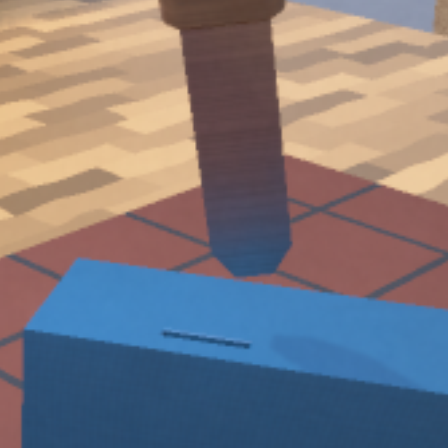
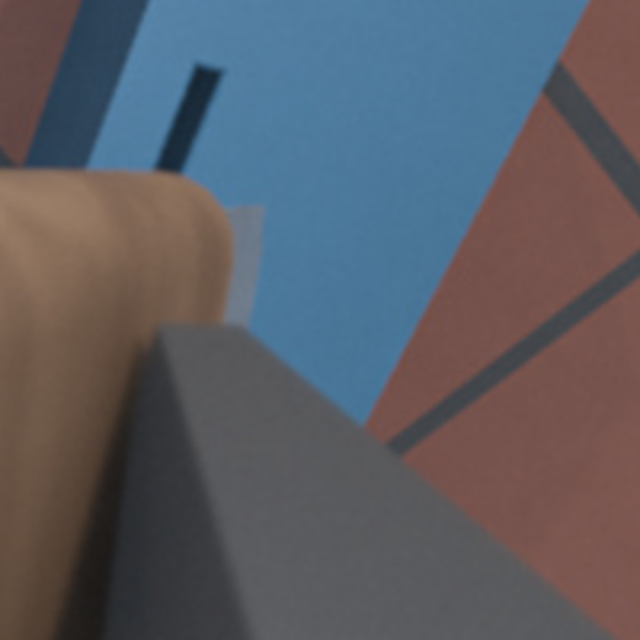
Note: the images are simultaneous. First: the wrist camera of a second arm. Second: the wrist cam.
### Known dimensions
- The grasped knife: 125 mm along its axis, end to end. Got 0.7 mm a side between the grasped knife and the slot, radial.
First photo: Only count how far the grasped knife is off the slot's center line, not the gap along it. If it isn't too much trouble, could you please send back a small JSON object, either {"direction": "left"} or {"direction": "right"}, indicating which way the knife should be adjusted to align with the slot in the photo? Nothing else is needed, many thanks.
{"direction": "left"}

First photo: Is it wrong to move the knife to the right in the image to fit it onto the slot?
Yes

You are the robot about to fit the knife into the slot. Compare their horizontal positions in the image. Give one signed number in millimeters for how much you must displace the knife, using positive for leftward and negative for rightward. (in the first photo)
+9 mm

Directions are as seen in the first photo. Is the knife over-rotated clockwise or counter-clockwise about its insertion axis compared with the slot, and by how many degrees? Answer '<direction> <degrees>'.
counter-clockwise 14.6

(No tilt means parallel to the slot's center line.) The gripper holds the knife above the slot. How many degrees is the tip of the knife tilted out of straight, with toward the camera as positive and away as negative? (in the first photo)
-21.9°

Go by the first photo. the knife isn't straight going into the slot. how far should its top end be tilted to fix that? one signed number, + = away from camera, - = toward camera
+21.9°

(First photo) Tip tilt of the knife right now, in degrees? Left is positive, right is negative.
-7.6°

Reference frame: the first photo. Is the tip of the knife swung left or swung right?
It's swung right.

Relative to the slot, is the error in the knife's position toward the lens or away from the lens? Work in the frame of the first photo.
Away from the lens

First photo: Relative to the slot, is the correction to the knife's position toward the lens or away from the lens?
Toward the lens

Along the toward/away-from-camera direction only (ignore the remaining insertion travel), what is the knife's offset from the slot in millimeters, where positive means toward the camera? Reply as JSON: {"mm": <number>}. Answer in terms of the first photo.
{"mm": -8}
